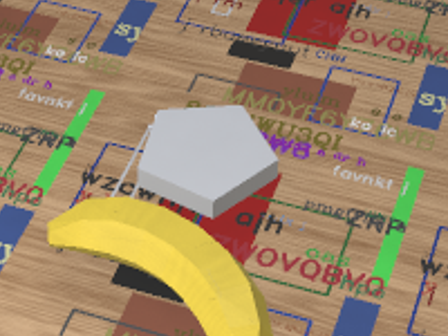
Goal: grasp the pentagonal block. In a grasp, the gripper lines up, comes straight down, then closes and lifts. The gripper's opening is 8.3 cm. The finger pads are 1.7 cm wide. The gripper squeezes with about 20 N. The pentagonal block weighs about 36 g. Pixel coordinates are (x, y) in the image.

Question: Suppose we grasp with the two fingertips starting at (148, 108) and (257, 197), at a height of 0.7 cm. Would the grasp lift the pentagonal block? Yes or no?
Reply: Yes
